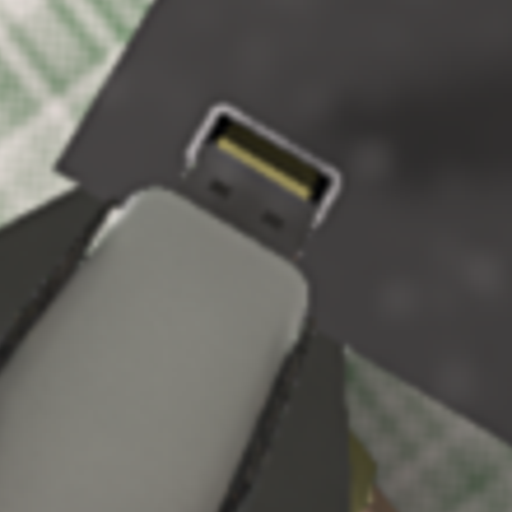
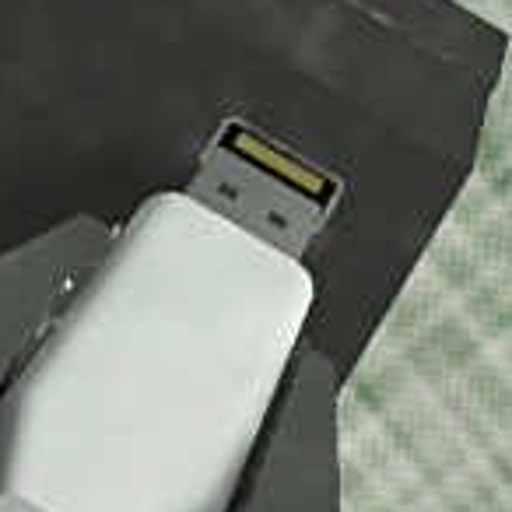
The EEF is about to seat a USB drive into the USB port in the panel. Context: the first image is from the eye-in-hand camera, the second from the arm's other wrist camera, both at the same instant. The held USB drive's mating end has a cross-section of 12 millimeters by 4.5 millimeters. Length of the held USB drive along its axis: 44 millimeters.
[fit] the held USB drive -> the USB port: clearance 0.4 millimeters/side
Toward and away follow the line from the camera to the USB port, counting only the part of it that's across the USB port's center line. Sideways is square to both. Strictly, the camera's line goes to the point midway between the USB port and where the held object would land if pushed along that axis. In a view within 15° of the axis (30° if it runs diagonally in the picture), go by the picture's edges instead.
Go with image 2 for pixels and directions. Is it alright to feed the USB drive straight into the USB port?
Yes. It's lined up and straight, so slide it straight in.
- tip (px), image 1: (252, 193)
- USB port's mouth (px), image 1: (264, 167)
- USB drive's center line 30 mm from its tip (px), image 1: (122, 417)
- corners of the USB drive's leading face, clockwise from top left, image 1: (208, 137), (322, 206), (296, 249), (182, 180)
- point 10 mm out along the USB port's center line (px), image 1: (231, 225)
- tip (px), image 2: (258, 194)
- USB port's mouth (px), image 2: (272, 174)
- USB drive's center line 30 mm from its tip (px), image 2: (141, 405)
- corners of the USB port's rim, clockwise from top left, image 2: (231, 119), (340, 184), (313, 229), (204, 164)
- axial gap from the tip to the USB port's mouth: 4.4 mm
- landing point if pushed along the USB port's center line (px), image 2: (270, 172)
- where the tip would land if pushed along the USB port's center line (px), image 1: (266, 169)
